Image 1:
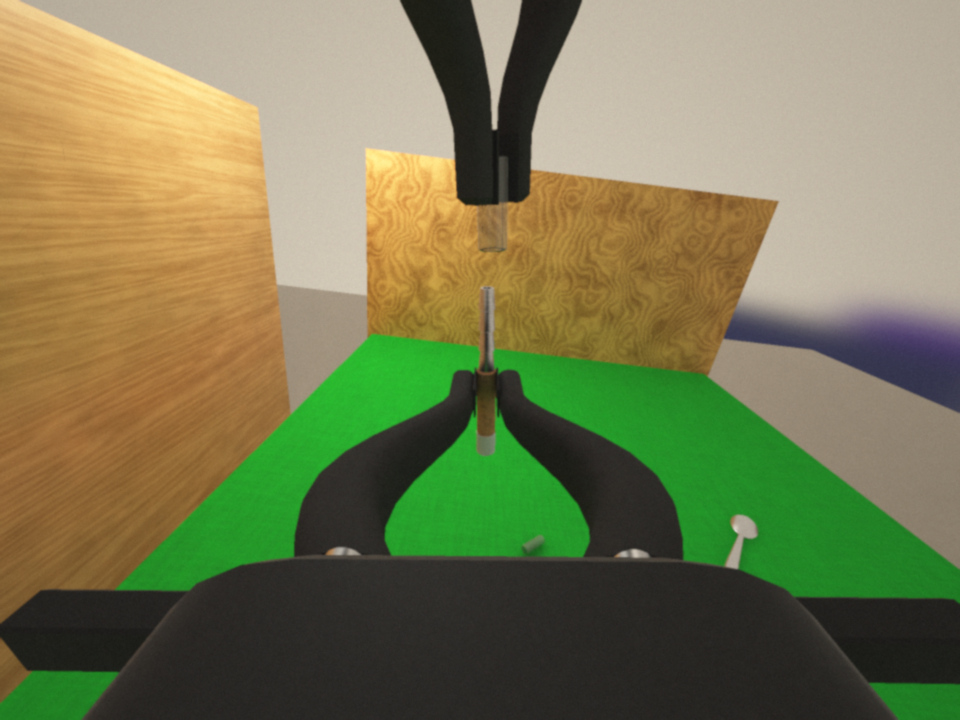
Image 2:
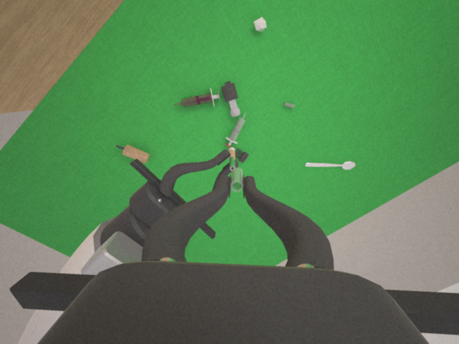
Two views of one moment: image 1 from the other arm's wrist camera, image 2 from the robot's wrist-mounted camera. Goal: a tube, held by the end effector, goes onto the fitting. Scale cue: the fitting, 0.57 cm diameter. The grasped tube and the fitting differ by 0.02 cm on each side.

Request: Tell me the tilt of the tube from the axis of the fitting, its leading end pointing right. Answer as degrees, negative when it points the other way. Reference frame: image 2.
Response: 3
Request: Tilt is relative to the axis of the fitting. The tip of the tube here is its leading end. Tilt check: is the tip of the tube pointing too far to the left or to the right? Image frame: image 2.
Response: right
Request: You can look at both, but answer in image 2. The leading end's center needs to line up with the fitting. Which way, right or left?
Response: Left
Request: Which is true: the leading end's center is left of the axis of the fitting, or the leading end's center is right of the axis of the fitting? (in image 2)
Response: Right
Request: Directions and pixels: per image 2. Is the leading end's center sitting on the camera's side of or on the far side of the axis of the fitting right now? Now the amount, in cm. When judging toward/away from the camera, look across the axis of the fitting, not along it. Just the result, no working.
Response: 0.06 cm to the camera's side
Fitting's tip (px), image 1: (487, 287)
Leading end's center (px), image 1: (492, 249)
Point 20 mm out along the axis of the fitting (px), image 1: (487, 220)
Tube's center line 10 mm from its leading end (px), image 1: (492, 215)
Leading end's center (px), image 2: (237, 172)
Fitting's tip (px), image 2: (232, 168)
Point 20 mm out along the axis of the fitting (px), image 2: (232, 177)
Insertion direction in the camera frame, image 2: [0.00, -0.37, 0.93]
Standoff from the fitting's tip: 1.13 cm
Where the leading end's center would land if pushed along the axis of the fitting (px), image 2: (236, 167)
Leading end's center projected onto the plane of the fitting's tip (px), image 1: (492, 285)
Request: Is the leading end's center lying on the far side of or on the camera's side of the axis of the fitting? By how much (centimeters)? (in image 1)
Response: 0.34 cm to the far side
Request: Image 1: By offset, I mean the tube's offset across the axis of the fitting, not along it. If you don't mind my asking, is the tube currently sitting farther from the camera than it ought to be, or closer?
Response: farther
